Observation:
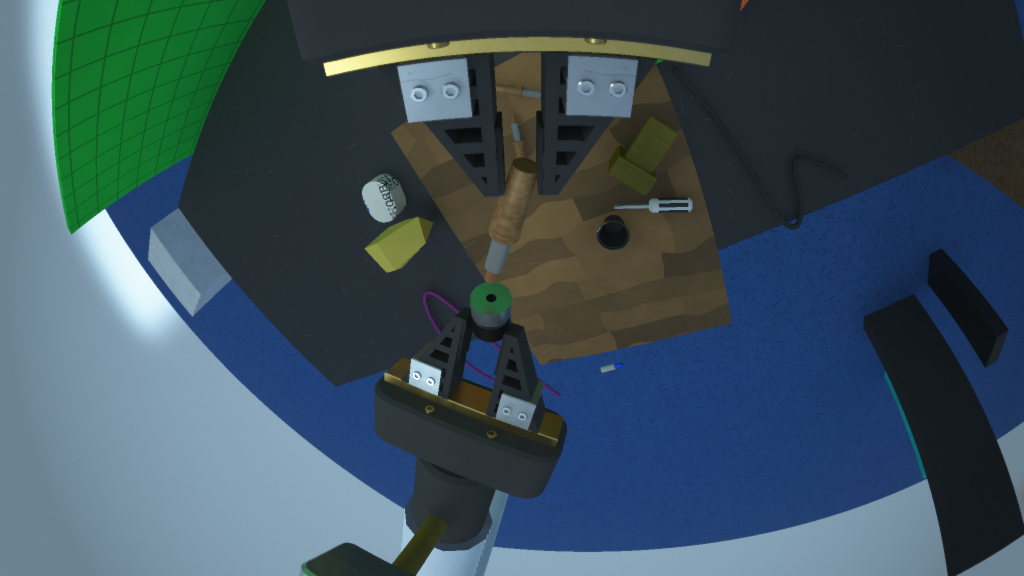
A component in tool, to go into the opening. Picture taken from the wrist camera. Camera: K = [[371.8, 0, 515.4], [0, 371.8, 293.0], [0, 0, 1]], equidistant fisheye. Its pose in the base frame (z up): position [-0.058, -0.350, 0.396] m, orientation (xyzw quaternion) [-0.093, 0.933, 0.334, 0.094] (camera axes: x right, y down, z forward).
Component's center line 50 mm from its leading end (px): [520, 183]

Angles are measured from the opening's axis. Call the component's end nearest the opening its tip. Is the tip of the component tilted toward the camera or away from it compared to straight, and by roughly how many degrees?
Away from the camera, 2.0°
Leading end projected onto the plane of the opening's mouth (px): [489, 296]
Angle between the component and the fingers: 15.8 degrees
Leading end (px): [489, 280]
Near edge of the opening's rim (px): [491, 302]

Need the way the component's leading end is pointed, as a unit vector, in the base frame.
[0.18, 0.97, -0.18]
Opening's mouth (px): [491, 298]
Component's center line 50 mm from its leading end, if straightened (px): [491, 177]

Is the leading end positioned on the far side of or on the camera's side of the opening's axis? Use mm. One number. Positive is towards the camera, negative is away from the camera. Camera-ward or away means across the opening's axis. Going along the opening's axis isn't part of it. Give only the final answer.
-1
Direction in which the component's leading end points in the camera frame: [-0.24, 0.58, 0.78]
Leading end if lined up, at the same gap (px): [491, 281]

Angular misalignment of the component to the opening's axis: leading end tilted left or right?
Left

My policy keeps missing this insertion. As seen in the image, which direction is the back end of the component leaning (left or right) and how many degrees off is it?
Right, 10.5 degrees

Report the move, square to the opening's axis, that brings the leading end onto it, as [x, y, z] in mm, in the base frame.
[-0.9, 0.1, 0.5]
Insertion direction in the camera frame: [-0.06, 0.62, 0.78]

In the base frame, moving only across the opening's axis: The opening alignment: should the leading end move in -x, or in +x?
-x
